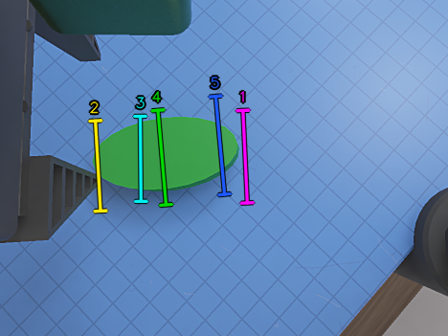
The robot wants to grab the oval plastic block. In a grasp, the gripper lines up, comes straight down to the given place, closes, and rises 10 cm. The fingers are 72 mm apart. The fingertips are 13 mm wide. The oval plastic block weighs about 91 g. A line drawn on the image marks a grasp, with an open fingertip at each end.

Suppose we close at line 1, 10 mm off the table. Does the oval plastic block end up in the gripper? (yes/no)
no
